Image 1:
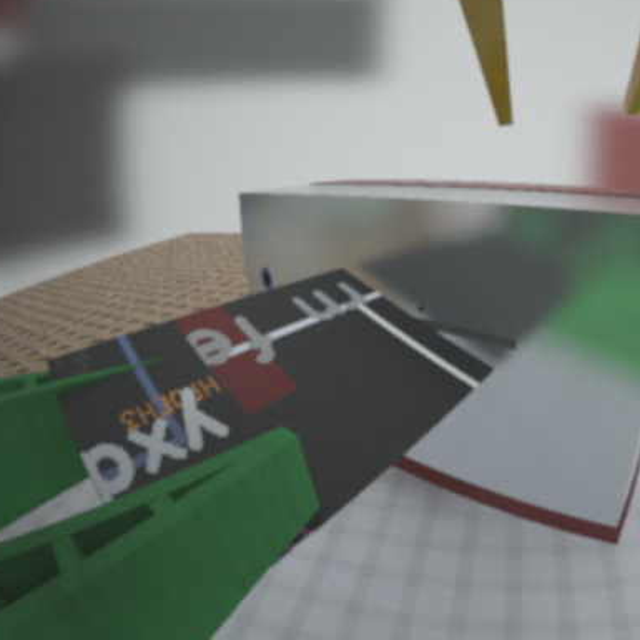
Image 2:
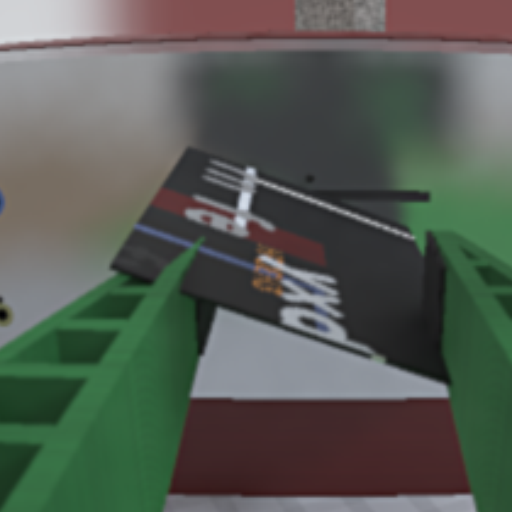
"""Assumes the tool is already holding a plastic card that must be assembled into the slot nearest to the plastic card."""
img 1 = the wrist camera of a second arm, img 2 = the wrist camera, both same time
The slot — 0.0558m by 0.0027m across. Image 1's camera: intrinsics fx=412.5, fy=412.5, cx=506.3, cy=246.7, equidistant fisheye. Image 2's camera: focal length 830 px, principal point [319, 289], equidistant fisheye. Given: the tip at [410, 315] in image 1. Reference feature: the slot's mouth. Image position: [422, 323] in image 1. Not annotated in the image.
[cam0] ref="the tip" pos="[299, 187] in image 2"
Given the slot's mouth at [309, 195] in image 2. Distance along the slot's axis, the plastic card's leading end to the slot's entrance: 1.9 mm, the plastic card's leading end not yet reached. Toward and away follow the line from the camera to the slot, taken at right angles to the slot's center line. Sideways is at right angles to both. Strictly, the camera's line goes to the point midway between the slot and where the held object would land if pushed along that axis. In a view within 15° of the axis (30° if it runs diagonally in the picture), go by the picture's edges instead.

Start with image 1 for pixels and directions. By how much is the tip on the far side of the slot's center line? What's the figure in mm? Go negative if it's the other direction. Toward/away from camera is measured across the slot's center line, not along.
0.8
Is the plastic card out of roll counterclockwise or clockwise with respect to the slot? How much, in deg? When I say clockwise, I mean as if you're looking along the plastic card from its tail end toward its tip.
21° clockwise
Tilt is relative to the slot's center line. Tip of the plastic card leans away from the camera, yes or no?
Yes
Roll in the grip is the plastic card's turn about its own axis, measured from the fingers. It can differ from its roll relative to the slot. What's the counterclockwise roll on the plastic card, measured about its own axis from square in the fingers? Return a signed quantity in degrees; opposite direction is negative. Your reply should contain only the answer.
-21
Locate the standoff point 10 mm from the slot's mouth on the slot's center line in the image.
[399, 336]
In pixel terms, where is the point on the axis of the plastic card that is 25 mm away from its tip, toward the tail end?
[345, 348]
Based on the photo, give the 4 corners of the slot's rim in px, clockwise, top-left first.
[351, 300], [516, 340], [516, 350], [352, 308]
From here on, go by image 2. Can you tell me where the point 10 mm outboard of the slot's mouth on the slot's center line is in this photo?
[309, 207]
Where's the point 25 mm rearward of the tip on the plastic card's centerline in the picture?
[300, 215]
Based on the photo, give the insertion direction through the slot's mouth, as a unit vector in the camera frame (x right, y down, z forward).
[0.00, -0.36, 0.93]
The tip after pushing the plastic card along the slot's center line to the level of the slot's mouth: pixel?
[299, 185]
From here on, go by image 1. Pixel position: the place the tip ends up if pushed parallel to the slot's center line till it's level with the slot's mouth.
[415, 313]
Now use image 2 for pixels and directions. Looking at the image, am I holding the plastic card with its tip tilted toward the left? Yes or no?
Yes
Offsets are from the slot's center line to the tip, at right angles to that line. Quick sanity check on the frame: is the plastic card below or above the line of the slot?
Above
